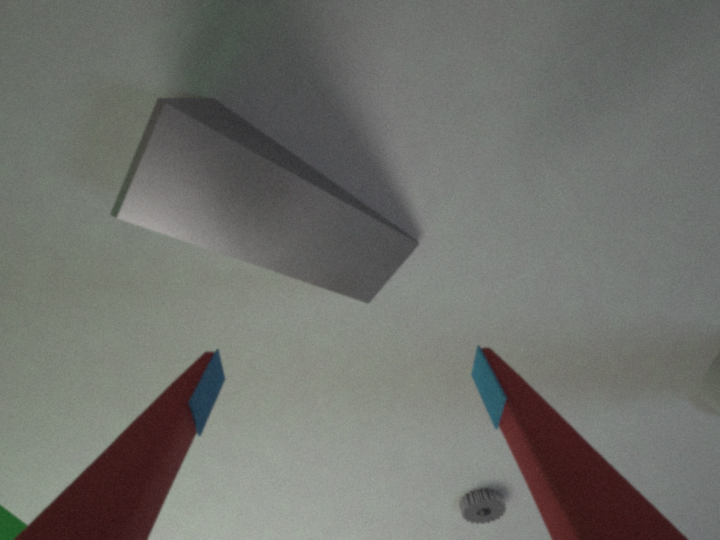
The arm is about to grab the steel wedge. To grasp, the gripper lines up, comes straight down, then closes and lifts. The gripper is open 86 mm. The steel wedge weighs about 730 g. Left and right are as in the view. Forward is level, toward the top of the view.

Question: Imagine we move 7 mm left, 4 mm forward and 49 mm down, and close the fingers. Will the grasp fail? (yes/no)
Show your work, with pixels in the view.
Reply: Open fingertips: (240, 283) and (425, 282)
Their height above the table: 8 mm
Way in: clear.
The fingers overlap it by 10 mm from their tips.
They meet a corner or a slope.
That's too steep for friction to hold.
Answer: yes
